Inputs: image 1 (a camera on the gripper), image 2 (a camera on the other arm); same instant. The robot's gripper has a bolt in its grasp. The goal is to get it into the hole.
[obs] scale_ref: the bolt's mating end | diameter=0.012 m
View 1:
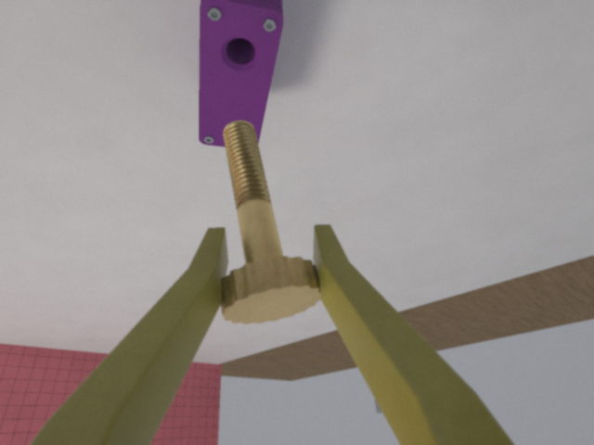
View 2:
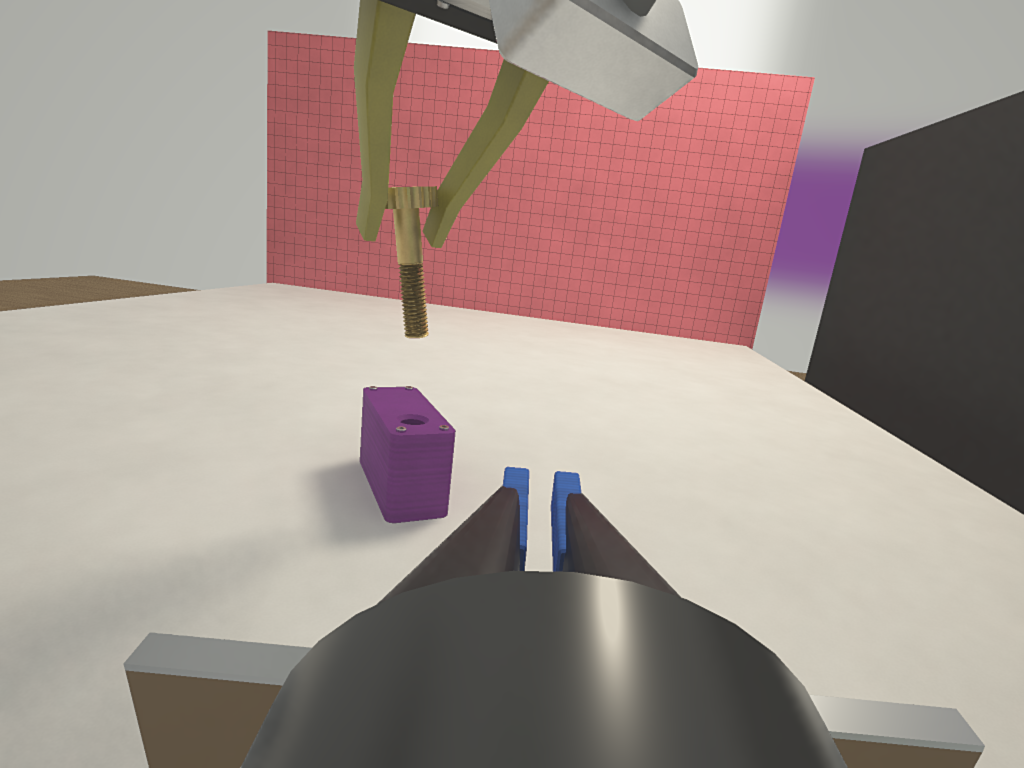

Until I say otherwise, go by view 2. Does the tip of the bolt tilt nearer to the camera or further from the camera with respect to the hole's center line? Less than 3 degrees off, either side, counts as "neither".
further
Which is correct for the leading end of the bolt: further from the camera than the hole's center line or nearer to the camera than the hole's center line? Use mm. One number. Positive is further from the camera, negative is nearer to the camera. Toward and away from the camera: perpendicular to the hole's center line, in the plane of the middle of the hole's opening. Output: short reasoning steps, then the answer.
View 2: tip at [416, 335], hole at [412, 419]
View 1: tip at [239, 131], hole at [240, 54]
Let g be the gap along the axis, d the offset away from view 2's camera, and s the offset to the right in view 2
s ≈ -1.1 mm
In view 2 it looks 40.5 mm out along the axis: 0.94 g + 0.33 d = 40.5
In view 1 it looks 26.0 mm out along the axis: 0.57 g + 0.77 d - 0.28 s = 26.0
Solving: g = 42.4 mm, d = 2.0 mm
Answer: 2.0
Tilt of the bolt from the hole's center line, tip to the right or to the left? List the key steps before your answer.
Tip at [416, 335]
50 mm back along its center line: [407, 228]
If it were straight, that would be at [424, 229]
The difference has a component of 16.7 px to the left
At about 2.23 px/mm, that's 16.7 / 2.23 = 7.5 mm
Its tail end leans asin(7.5 / 50) = 9° that way, so its tip points to the right
Answer: right
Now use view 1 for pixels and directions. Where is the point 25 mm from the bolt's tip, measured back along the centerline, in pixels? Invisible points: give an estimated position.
[249, 185]
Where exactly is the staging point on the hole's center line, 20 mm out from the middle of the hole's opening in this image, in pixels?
[239, 86]
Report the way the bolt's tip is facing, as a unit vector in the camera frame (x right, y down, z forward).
[-0.23, -0.85, 0.48]
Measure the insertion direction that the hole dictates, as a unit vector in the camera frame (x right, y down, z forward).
[-0.06, -0.86, 0.50]
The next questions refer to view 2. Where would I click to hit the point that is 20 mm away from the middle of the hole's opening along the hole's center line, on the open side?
[415, 381]
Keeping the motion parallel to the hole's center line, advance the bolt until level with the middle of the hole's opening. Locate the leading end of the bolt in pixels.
[410, 418]
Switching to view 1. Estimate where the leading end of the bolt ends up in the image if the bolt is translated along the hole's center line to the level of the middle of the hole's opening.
[241, 59]
